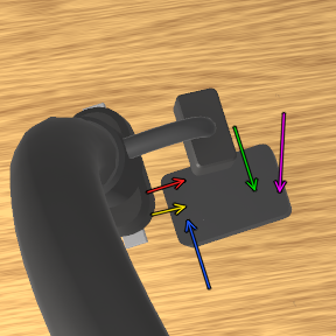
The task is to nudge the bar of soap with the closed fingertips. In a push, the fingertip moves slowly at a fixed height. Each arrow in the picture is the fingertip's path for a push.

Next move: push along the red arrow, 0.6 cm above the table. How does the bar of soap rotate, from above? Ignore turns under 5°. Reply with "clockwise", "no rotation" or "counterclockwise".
clockwise
